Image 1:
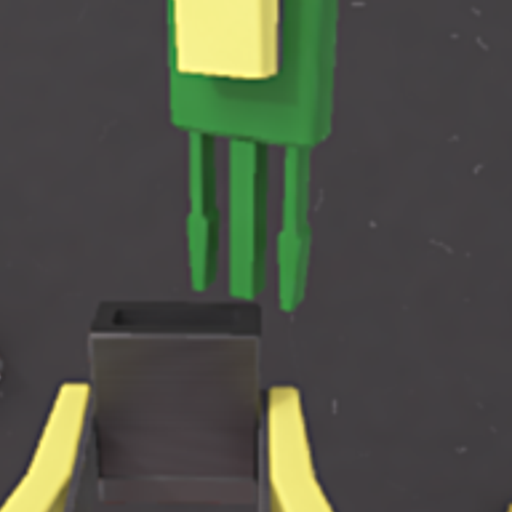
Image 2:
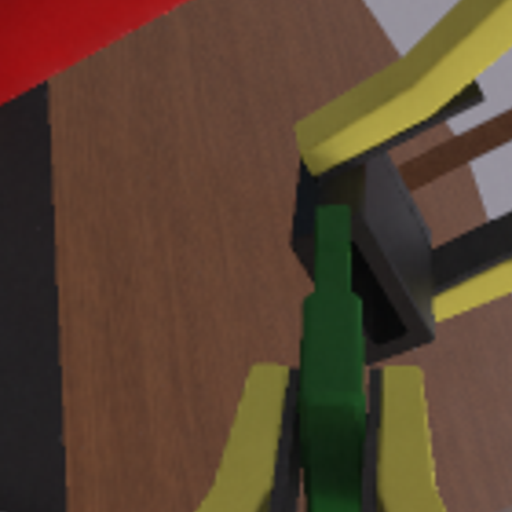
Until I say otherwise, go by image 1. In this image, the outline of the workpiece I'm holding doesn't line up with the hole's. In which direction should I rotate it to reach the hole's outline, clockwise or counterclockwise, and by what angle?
Counterclockwise, 25°.

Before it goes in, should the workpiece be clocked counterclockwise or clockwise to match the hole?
counterclockwise

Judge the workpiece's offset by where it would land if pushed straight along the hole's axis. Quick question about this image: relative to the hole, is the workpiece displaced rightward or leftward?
It's displaced rightward.

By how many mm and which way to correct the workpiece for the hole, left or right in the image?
12.0 mm left

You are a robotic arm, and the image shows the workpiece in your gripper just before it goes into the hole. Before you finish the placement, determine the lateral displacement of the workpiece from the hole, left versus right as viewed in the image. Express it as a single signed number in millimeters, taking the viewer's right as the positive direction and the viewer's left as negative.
+12.0 mm

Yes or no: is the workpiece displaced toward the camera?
Yes

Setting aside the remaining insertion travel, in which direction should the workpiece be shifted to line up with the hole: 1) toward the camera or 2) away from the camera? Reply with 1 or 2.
2

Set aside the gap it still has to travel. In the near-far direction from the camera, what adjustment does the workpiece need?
Move it farther from the camera.

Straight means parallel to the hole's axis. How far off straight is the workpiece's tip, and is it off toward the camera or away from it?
2°, away from the camera

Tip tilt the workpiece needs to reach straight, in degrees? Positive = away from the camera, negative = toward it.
-2°

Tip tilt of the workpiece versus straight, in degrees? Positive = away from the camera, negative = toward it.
+2°
